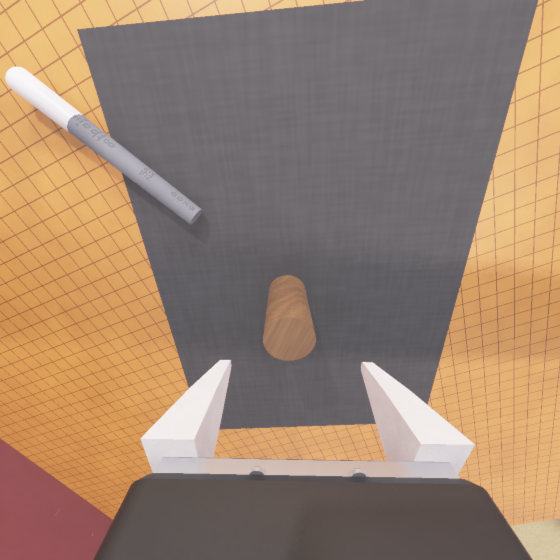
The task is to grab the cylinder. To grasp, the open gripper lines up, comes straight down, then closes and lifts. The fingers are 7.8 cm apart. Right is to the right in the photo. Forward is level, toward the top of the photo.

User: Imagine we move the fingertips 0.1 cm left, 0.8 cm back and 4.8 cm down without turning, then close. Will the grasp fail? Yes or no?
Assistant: No

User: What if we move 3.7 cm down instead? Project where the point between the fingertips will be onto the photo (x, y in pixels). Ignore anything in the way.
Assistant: (293, 327)

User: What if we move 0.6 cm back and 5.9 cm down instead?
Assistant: (291, 318)

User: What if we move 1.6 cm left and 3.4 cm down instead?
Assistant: (272, 329)

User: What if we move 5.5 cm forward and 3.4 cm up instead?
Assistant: (305, 316)

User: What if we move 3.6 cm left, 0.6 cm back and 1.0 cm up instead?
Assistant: (233, 385)

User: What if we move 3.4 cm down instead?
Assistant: (293, 330)

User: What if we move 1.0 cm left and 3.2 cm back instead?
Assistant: (279, 401)
